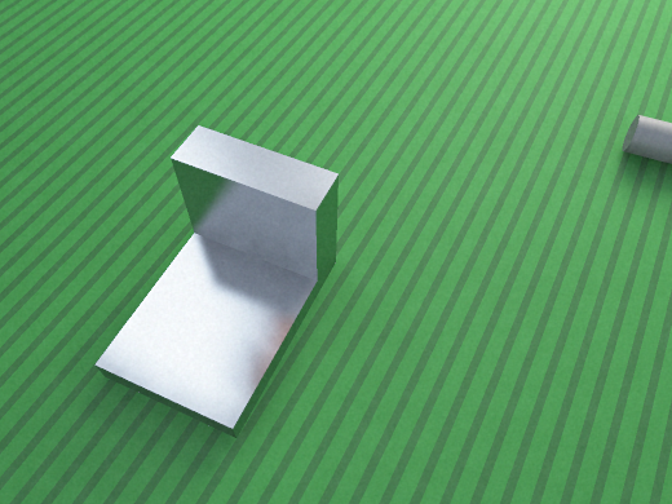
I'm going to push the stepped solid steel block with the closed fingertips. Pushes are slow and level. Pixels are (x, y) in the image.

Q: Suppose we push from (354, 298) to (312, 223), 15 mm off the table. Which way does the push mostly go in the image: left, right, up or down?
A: up

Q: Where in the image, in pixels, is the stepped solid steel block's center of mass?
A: (241, 261)

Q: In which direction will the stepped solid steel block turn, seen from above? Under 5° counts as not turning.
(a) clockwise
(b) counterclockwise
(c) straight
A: b
